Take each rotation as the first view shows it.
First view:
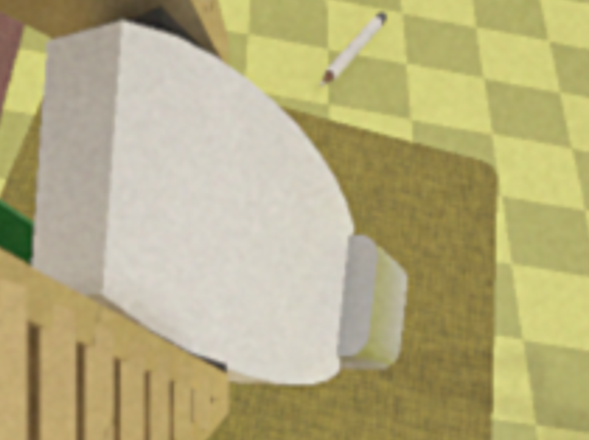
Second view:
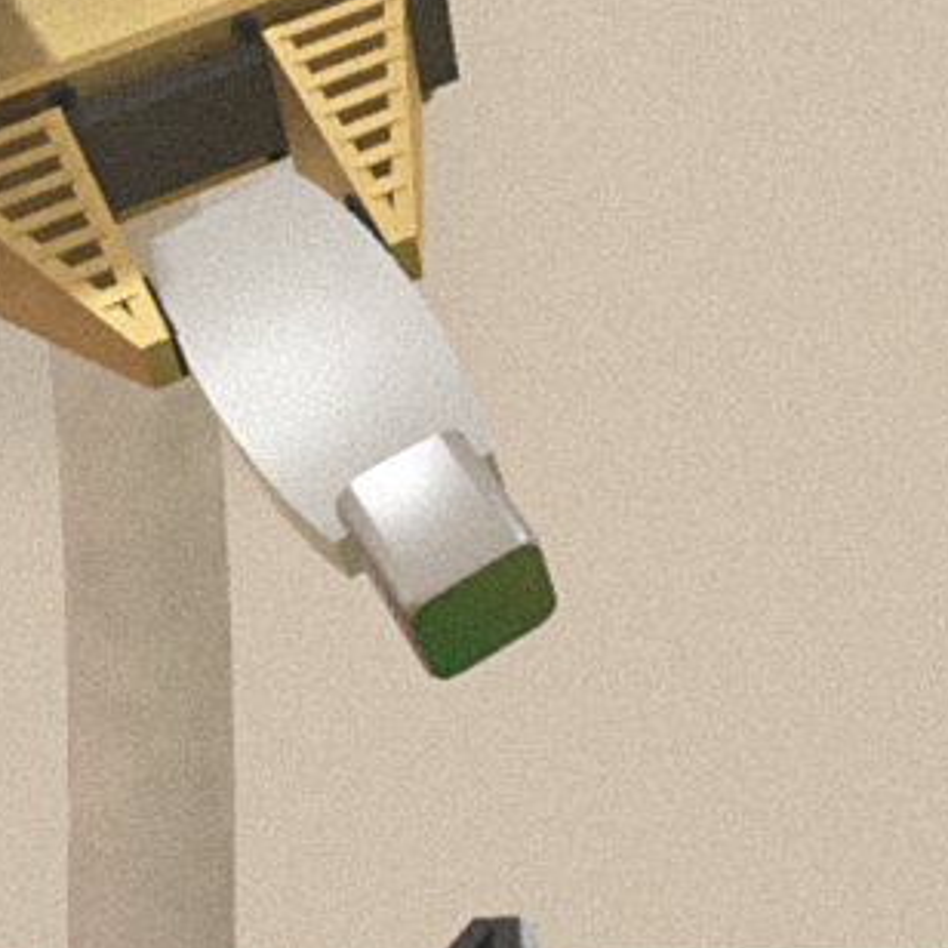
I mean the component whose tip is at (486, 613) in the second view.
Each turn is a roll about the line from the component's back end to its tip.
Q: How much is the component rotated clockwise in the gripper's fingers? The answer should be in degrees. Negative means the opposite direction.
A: 7
